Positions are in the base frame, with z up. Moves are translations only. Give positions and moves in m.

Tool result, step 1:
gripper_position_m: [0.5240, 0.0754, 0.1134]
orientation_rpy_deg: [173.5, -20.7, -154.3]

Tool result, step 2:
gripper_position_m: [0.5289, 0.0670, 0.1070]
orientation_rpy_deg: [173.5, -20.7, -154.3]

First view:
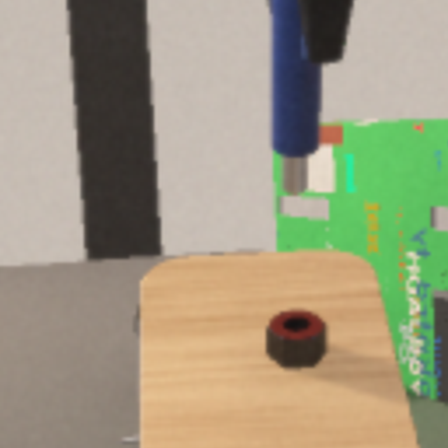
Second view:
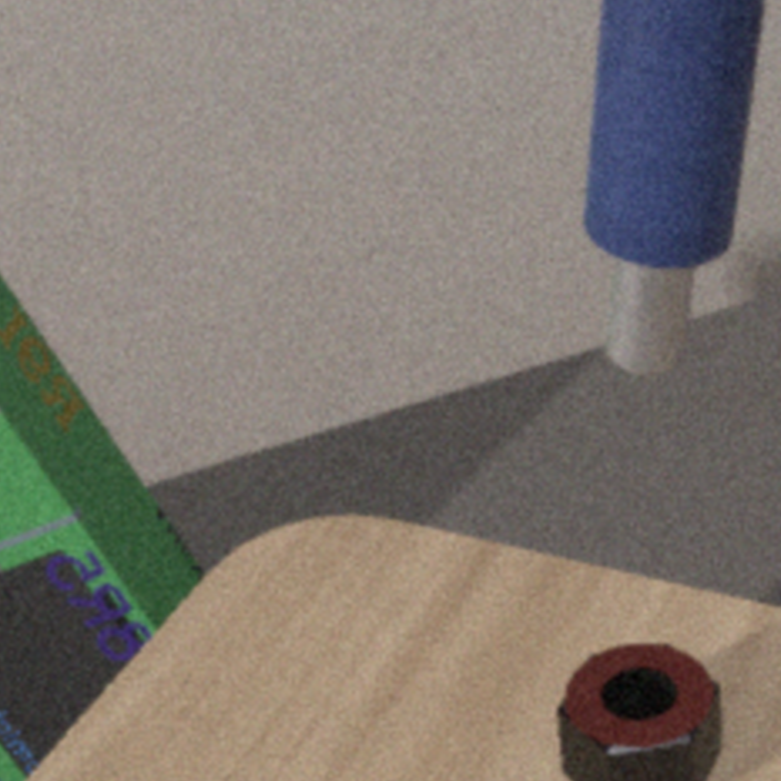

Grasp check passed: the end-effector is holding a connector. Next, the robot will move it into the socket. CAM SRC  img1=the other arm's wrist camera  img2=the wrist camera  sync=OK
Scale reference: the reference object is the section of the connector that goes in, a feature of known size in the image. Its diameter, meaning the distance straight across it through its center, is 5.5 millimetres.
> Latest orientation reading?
[173.5, -20.7, -154.3]
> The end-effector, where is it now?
[0.5289, 0.0670, 0.1070]
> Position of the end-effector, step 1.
[0.5240, 0.0754, 0.1134]
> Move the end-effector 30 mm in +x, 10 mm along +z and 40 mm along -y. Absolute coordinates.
[0.5589, 0.0270, 0.1170]
